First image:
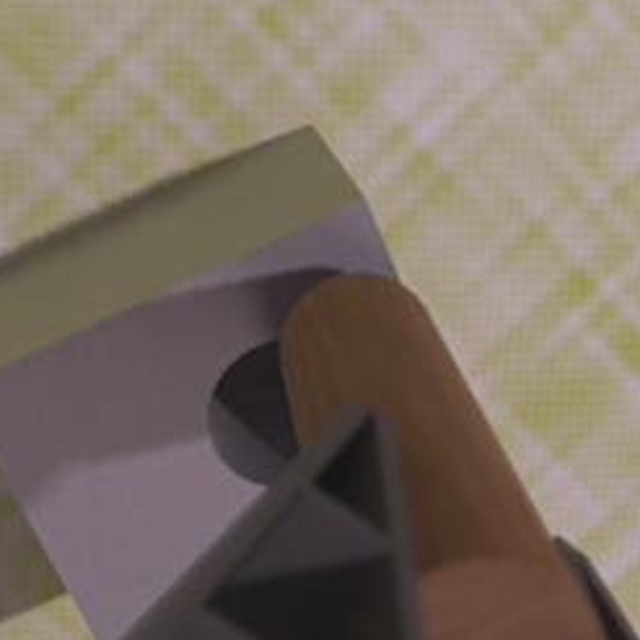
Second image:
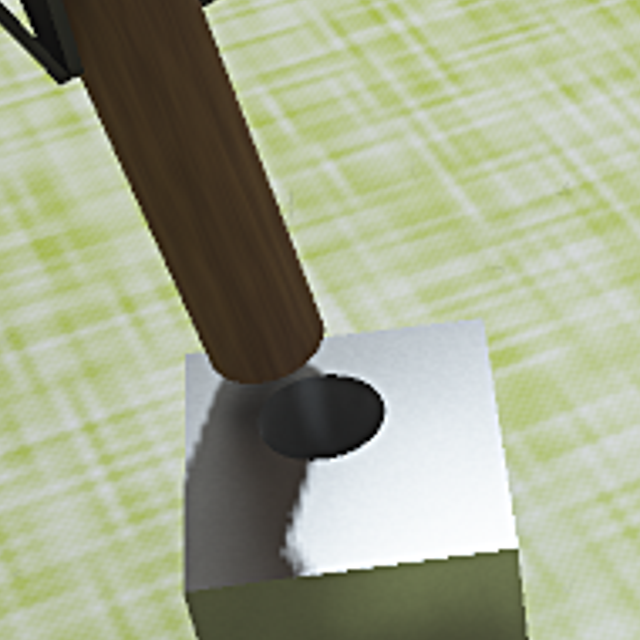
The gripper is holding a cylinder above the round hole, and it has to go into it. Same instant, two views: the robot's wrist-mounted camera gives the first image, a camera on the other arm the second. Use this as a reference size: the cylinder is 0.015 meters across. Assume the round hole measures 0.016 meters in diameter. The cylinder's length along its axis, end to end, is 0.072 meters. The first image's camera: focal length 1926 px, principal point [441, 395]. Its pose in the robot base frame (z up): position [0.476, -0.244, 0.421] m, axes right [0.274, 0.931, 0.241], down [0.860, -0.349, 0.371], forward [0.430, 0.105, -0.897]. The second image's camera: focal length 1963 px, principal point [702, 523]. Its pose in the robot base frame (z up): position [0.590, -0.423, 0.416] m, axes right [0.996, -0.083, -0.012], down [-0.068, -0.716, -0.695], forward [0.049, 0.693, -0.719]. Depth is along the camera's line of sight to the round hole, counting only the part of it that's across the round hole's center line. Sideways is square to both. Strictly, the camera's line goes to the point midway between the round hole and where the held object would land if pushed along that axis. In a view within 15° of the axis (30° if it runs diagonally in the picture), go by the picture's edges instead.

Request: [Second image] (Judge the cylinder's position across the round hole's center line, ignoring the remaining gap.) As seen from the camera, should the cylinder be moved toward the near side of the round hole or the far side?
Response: near
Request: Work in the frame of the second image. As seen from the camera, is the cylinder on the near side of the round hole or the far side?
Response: far
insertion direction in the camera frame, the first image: [-0.24, -0.37, 0.90]
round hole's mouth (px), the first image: [287, 414]
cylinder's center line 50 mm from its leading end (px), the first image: [432, 541]
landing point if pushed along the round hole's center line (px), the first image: [346, 327]
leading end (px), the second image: [266, 340]
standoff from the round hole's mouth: 6.1 mm
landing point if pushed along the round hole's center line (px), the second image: [274, 376]
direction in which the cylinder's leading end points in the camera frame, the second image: [0.12, 0.63, 0.77]
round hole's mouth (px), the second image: [321, 416]
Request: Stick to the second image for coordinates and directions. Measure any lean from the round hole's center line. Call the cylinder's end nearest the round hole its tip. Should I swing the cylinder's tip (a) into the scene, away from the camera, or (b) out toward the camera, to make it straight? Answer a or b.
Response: b
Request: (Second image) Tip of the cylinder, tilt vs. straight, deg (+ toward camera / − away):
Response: -2.5°
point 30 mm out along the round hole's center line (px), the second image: [282, 224]
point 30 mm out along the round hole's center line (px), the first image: [348, 550]
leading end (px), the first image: [358, 349]
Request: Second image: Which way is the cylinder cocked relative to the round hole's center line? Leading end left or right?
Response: right
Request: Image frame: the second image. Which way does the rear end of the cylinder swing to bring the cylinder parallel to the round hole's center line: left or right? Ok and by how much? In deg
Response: right, 7.4°
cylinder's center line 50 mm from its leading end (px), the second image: [128, 12]
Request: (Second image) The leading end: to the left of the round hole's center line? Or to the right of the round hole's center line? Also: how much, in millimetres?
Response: left, 4.7 mm
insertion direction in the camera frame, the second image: [0.01, 0.69, 0.72]
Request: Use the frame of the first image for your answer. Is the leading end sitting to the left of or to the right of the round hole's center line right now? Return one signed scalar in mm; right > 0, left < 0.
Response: 8.9
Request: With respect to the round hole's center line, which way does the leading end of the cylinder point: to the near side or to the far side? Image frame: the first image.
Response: far side
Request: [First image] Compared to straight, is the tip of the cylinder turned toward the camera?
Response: No
